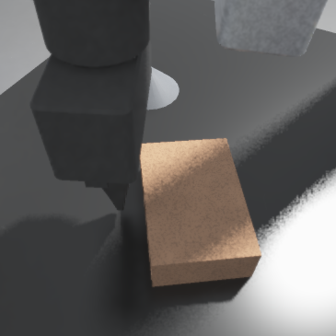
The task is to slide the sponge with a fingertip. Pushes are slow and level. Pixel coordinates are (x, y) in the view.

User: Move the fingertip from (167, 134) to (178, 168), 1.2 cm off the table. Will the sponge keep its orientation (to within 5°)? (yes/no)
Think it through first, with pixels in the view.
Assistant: In the view, it goes mostly down.
The center of mass is at (192, 206).
The push's line passes through the center of mass.
Pushing down, through the center of mass, slides it with almost no turn.
Answer: yes
